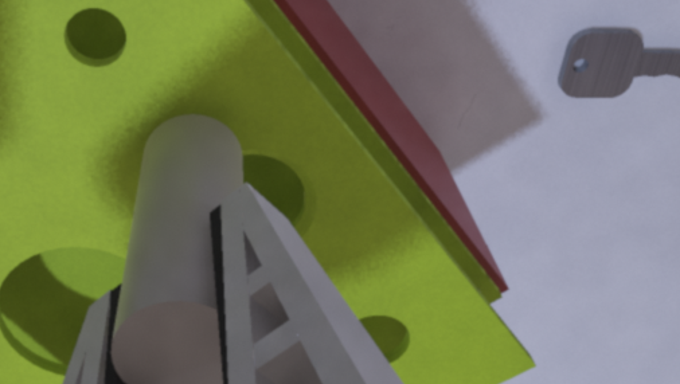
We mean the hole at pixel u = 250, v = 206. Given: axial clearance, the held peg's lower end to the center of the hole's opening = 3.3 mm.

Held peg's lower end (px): [192, 158]
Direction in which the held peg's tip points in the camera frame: [0.06, -0.53, 0.85]
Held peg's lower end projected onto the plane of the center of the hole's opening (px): [192, 149]
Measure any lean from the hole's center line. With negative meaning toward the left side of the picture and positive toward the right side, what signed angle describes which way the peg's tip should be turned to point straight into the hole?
-2°
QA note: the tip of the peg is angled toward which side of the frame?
Right
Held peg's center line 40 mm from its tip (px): [183, 304]
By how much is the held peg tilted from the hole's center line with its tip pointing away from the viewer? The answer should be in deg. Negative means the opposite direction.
1
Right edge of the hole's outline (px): [306, 203]
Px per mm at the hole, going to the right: 5.5
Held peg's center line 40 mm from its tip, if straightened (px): [193, 310]
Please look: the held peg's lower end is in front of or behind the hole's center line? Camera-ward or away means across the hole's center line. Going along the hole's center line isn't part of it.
In front
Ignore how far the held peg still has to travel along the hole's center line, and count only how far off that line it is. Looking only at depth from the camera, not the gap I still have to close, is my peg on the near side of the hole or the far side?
It's on the near side.
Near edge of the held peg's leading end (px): [189, 114]
